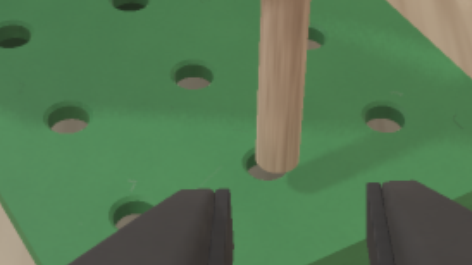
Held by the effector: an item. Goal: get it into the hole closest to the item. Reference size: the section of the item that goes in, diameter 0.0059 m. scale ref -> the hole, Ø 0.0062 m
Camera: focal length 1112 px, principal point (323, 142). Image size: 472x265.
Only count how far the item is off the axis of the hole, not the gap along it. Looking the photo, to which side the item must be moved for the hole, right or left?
Left
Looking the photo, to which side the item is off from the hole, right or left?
Right
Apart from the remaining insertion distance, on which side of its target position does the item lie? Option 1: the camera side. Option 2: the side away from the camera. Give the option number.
1
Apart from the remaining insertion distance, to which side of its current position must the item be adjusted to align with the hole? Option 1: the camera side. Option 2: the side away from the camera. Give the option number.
2
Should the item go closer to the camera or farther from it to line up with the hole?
Farther
